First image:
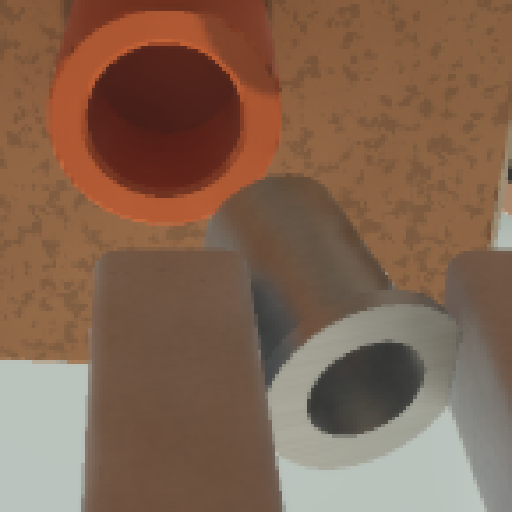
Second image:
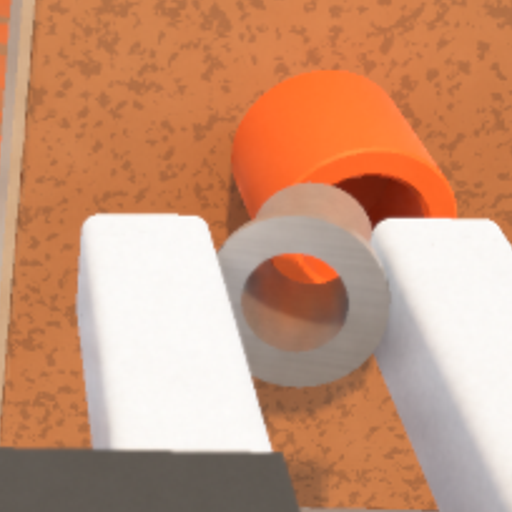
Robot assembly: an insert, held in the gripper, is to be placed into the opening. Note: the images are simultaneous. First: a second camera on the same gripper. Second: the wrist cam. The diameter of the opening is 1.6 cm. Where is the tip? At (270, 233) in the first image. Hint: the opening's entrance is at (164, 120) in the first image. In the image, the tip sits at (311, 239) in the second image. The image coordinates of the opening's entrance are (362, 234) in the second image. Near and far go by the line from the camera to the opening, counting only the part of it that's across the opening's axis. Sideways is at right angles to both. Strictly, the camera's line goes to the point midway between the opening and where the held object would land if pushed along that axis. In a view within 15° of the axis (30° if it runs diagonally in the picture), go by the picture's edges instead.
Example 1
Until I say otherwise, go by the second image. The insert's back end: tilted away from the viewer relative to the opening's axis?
No
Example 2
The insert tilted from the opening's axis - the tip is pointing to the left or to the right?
Right
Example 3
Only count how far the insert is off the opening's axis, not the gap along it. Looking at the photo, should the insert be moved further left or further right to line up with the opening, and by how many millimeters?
Further right, 5.7 mm
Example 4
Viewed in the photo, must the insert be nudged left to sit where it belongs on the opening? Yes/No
No
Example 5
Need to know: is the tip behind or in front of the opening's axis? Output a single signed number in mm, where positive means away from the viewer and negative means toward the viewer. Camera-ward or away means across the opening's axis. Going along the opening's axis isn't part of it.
-11.0
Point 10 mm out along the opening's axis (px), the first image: (162, 159)
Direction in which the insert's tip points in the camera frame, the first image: [-0.29, -0.61, 0.73]
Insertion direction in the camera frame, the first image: [0.04, -0.47, 0.88]
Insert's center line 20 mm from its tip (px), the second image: (296, 295)
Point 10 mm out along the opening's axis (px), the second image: (384, 274)
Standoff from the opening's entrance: 12.7 mm
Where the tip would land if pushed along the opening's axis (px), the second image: (287, 189)
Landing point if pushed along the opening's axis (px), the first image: (264, 179)
